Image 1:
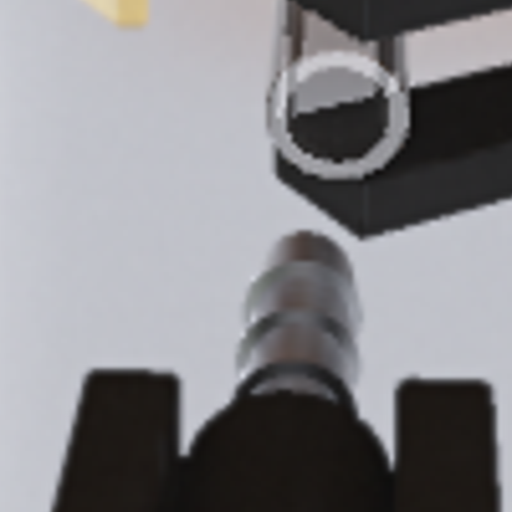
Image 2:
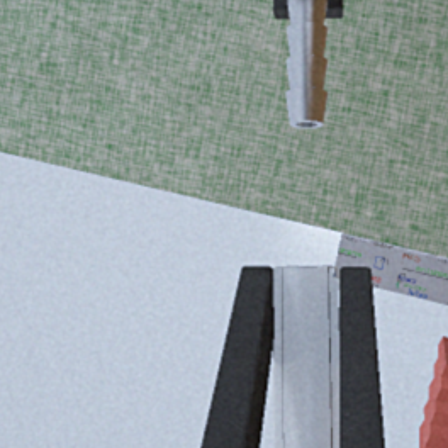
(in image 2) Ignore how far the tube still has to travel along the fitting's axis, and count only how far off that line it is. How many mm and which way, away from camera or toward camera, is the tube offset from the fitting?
1.4 mm toward the camera.
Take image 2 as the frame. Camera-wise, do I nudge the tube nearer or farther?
farther
